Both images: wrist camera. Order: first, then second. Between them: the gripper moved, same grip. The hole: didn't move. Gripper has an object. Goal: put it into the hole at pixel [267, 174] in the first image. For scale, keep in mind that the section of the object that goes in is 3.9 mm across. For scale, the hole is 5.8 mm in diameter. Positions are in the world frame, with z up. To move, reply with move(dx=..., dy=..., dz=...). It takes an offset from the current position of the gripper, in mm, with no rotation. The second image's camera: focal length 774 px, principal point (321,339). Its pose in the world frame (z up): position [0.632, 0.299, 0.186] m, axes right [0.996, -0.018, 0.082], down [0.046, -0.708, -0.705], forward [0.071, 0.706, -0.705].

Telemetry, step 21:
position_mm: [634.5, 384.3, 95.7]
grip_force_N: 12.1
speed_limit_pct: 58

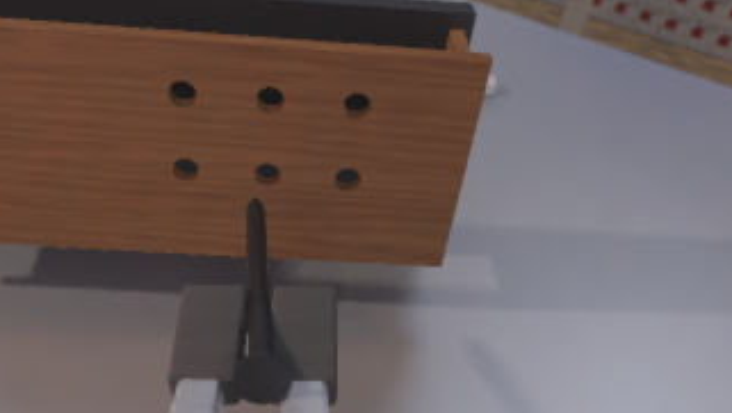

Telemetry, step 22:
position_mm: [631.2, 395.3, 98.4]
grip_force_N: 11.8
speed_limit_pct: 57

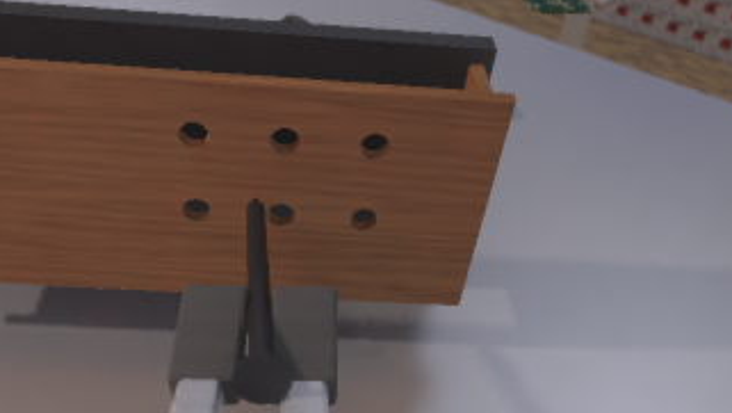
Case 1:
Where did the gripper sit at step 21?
[634.5, 384.3, 95.7]
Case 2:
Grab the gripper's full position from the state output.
[631.2, 395.3, 98.4]
